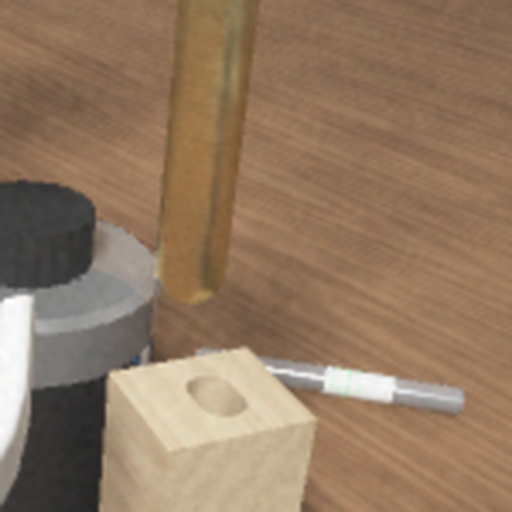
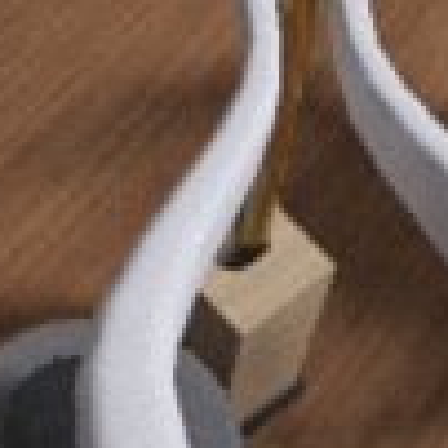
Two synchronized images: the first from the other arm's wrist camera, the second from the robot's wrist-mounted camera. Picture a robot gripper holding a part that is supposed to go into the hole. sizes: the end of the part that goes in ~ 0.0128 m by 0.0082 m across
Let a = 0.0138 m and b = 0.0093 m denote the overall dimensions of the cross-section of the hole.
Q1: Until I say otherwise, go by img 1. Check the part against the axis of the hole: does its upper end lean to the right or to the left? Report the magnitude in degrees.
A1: 0°
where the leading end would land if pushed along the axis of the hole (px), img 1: x=177, y=385
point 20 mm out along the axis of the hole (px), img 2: x=251, y=194
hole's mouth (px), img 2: x=241, y=247
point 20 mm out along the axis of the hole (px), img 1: x=228, y=302
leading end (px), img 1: x=187, y=295
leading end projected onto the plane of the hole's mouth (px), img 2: x=239, y=277
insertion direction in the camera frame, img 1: [-0.05, 0.85, 0.52]
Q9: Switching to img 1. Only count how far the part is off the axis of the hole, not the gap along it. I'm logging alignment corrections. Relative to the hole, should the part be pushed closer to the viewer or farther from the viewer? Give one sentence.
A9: It should be pushed closer to the viewer.
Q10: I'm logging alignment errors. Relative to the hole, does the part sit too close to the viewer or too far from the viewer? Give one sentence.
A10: It sits too far from the viewer.
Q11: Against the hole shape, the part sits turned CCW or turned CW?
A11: CCW
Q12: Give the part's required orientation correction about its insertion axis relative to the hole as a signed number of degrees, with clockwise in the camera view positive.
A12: 40°
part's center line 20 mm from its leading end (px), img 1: x=198, y=192
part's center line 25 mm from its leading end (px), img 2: x=264, y=151
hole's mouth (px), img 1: x=216, y=395
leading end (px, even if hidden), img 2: x=249, y=228
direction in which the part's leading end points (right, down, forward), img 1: [-0.05, 0.85, 0.52]
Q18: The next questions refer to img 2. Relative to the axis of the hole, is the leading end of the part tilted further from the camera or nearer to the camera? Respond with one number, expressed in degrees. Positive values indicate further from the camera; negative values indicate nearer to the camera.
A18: 0
